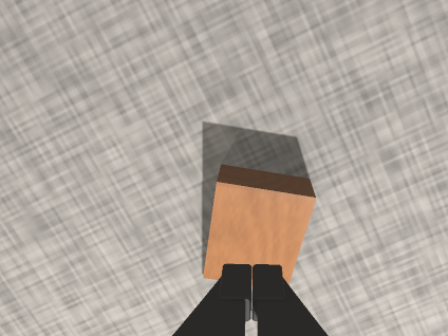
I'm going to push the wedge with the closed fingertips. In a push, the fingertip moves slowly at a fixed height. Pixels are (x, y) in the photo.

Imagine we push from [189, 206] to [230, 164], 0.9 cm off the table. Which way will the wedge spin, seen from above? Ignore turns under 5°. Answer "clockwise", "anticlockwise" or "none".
clockwise
